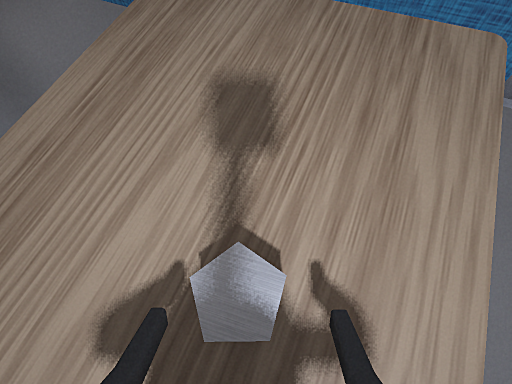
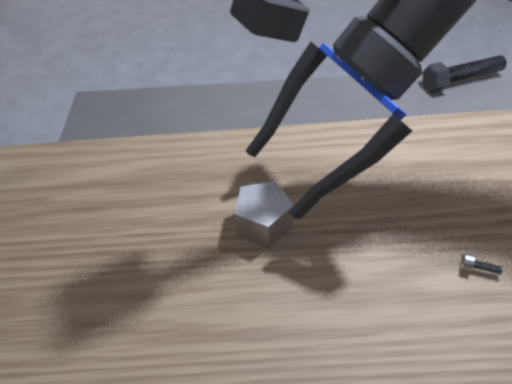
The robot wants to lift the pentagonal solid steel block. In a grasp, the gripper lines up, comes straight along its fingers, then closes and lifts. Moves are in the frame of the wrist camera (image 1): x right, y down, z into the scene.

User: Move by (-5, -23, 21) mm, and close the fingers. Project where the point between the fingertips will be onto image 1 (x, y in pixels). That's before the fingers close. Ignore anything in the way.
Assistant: (240, 260)

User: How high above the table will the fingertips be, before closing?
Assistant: 39 mm

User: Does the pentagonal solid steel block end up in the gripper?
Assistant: No.

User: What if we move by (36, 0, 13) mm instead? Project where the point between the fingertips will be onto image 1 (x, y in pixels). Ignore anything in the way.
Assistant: (317, 306)

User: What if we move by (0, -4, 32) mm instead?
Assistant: (249, 286)
